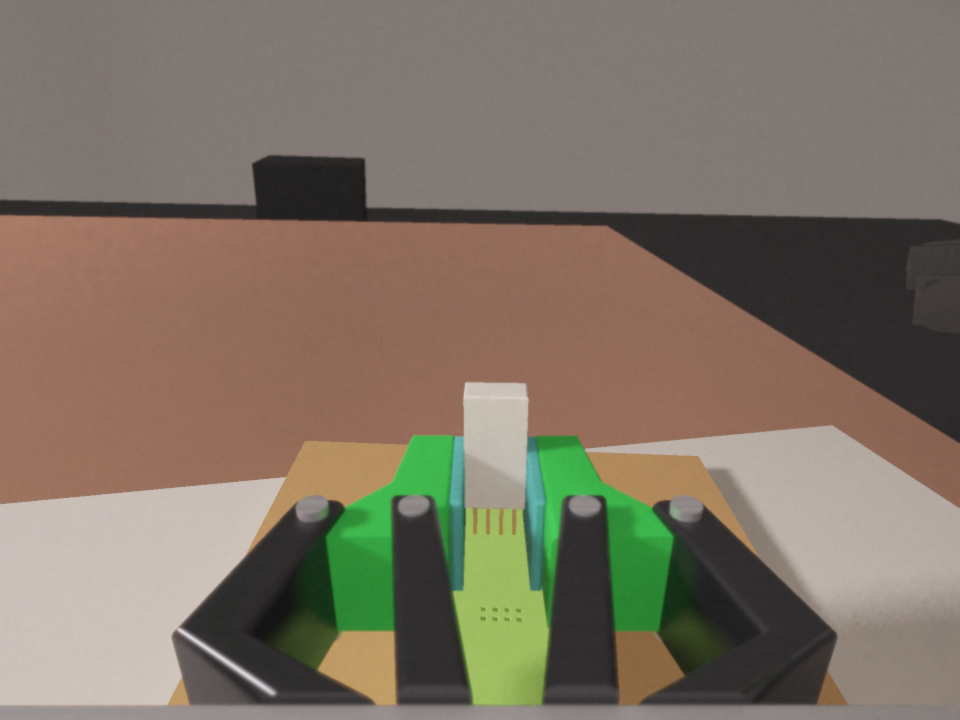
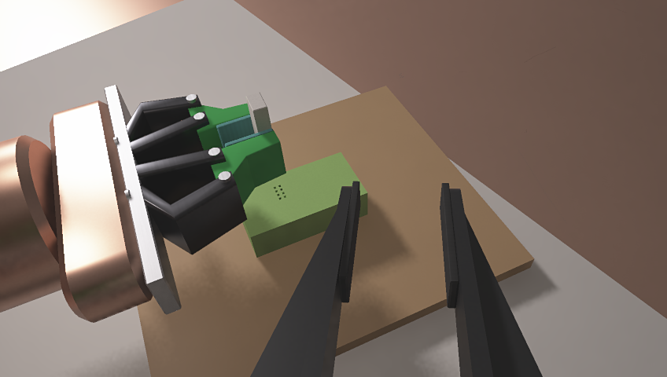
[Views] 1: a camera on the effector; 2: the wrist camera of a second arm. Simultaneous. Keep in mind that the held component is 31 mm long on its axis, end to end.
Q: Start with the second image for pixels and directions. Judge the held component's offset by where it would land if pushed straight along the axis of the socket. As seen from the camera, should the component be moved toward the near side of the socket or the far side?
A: near
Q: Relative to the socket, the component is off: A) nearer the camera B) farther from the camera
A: B
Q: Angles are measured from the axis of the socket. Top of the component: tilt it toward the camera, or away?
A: Toward
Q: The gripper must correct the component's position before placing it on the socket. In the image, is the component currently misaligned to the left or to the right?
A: To the left
